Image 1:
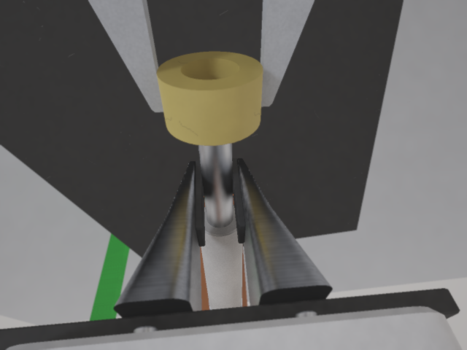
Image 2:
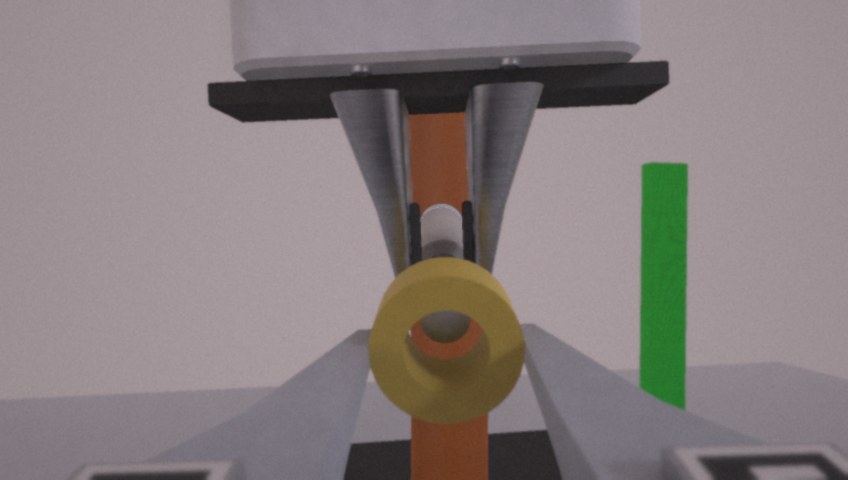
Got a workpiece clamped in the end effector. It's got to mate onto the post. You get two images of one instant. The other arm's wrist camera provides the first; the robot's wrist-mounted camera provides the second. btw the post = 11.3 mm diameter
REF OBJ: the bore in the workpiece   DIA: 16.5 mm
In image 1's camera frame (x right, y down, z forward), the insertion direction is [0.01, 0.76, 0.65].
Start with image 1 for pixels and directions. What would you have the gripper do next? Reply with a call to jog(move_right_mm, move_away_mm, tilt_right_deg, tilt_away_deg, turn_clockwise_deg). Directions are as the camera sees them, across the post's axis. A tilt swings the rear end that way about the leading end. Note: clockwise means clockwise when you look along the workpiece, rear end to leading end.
jog(0.0, 0.0, 0, 0, 0)
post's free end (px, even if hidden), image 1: [214, 127]
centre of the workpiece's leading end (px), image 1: [213, 119]
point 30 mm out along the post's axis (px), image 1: [207, 25]
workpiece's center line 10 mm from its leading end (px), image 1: [211, 89]
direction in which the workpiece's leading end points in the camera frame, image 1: [0.01, 0.76, 0.65]
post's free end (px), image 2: [445, 319]
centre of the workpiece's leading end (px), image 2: [445, 323]
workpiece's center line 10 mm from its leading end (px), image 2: [445, 340]
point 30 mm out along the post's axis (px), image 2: [447, 377]
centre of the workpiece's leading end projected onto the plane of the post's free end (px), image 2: [445, 319]
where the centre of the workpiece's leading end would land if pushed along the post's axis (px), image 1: [214, 127]
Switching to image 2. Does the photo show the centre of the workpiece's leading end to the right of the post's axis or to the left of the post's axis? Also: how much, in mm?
0.0 mm
